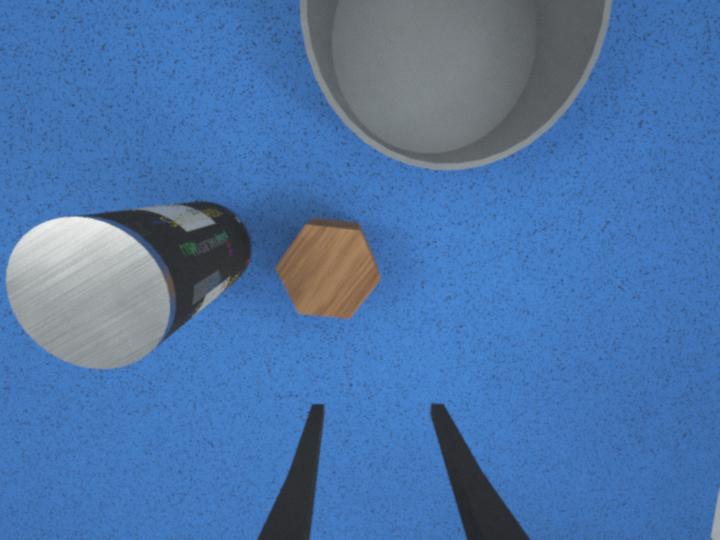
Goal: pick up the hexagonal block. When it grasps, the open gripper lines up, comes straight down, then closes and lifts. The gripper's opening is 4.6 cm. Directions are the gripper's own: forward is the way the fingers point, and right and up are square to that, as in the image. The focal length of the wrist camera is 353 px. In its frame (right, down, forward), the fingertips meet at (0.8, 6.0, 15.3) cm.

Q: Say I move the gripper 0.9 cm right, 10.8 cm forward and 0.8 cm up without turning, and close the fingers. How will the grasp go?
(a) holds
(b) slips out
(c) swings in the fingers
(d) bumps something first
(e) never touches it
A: d

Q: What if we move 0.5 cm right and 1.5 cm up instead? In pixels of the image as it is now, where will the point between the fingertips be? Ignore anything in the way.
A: (390, 377)

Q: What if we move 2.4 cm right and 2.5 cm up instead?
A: (437, 356)

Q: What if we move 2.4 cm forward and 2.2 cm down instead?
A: (373, 417)

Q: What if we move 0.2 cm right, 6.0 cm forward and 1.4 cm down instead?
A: (374, 367)

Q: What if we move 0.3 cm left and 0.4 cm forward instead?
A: (370, 402)

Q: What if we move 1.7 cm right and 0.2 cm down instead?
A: (416, 412)

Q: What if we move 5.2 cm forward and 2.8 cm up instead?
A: (372, 306)

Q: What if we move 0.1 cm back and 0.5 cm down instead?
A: (377, 420)
